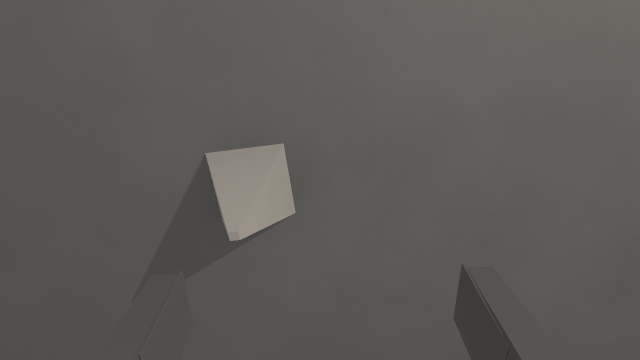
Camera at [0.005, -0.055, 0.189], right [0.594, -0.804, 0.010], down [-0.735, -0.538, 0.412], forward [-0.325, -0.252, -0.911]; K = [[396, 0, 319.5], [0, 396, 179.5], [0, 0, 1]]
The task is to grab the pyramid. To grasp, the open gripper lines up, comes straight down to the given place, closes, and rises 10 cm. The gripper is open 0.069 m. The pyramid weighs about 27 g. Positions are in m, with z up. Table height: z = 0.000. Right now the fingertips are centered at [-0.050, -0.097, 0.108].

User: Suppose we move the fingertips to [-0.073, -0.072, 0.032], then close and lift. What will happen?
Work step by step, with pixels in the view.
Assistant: Open fingertips: [163, 187] and [321, 183]
Their height above the table: 0.032 m
Way in: clear.
The fingers overlap it by 0.010 m from their tips.
Width at the pads: 0.017 m
Once gripped, the pads press on it about 20° from head-on.
Weight: about 27 g
Center of mass: [247, 196], 0.007 m horizontally from the middle of where it's gripped
The pads can hold that.
Answer: It's held firmly, and lifts cleanly.
